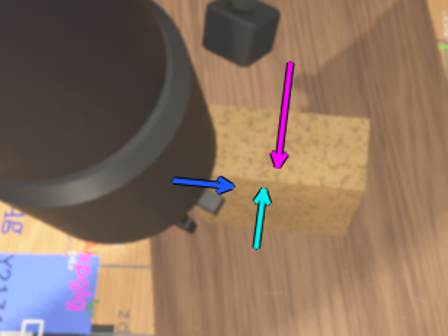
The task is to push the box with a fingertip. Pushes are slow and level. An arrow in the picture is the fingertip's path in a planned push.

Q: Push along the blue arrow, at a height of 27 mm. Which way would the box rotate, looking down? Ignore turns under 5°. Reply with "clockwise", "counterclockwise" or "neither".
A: neither
